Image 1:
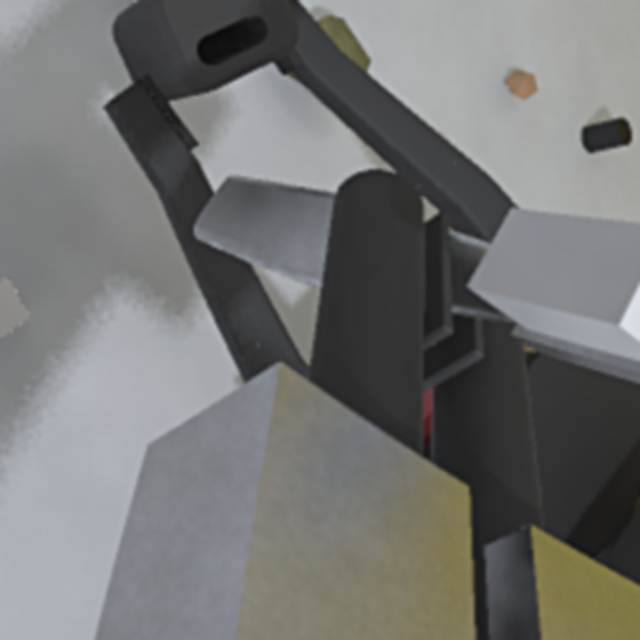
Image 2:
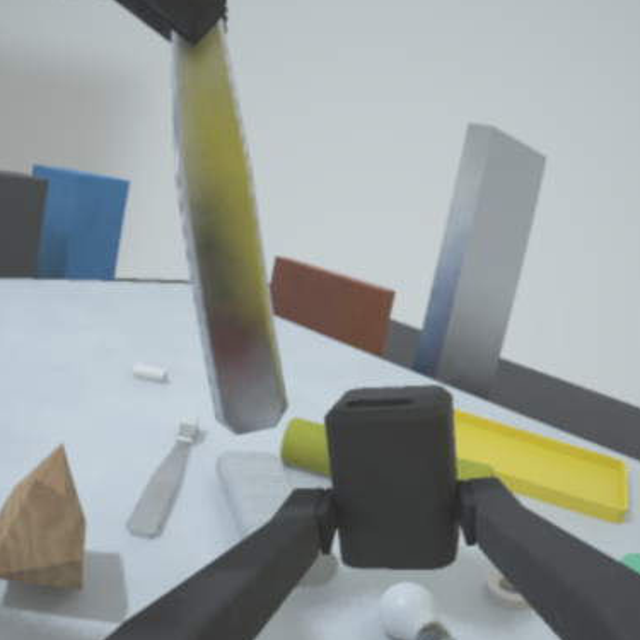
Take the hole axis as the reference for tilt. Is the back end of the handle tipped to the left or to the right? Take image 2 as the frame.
left
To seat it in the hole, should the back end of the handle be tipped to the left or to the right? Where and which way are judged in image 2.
right
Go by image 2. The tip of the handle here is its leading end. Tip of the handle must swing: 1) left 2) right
1
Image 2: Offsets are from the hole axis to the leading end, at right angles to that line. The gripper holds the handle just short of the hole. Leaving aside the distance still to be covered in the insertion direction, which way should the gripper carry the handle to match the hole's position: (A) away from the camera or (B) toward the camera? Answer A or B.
A
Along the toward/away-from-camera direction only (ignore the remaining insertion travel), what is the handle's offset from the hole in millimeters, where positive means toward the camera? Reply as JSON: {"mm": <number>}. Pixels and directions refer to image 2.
{"mm": 22}
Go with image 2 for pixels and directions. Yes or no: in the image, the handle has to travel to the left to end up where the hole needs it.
No
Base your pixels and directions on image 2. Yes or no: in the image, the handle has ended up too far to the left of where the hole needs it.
Yes
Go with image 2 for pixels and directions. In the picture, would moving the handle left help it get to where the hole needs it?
No
